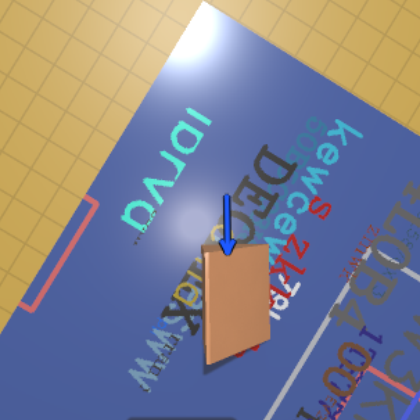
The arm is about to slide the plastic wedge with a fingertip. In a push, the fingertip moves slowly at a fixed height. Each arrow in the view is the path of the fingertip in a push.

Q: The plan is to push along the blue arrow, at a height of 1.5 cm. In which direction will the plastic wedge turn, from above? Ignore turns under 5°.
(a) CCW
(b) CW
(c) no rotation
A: c
